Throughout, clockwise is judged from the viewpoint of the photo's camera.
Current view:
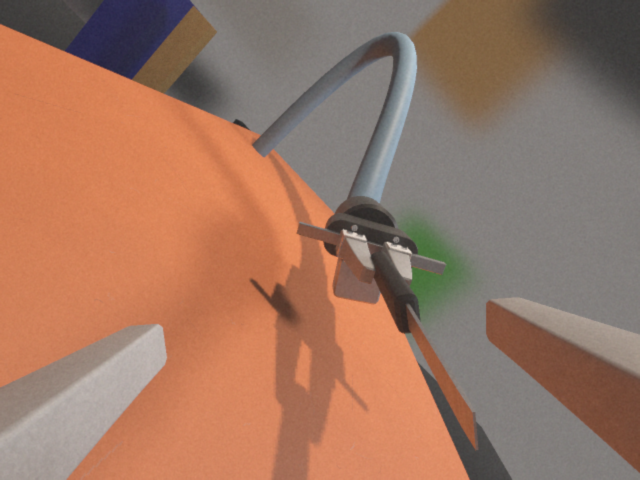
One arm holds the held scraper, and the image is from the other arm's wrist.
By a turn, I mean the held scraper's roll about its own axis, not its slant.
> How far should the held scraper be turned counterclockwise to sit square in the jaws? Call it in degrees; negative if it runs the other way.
-26
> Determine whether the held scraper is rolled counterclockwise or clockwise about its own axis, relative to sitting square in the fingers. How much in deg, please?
26° counterclockwise
